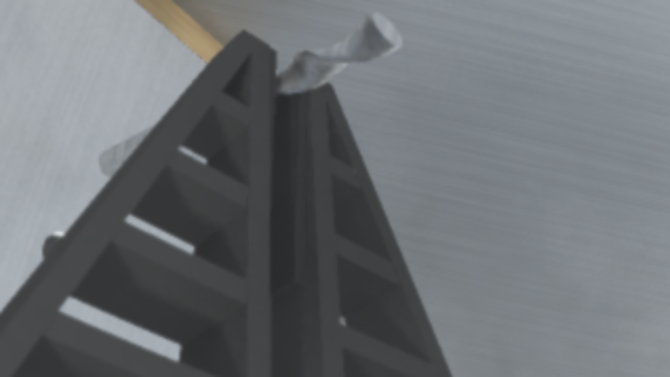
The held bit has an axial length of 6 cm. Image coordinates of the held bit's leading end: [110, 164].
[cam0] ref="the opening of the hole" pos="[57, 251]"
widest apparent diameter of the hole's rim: 35 px
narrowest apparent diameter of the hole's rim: 27 px
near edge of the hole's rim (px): [44, 253]
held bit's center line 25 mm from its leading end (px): [199, 121]
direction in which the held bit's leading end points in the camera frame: [-0.62, 0.26, 0.74]
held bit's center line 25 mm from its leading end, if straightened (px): [237, 145]
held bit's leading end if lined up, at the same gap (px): [89, 250]
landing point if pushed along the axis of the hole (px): [79, 169]

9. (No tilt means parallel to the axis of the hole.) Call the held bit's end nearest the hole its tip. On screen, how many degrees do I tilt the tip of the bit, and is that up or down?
8°, up

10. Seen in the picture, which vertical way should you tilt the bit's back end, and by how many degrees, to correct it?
Down, 8°

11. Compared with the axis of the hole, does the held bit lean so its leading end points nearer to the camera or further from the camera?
further

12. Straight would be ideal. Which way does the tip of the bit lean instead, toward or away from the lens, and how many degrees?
Away from the lens, 14°

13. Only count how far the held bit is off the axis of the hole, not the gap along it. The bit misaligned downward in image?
No

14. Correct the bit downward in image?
Yes

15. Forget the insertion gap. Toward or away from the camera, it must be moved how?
Toward the camera

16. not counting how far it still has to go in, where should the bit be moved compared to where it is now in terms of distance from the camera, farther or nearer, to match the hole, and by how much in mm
nearer, 6 mm
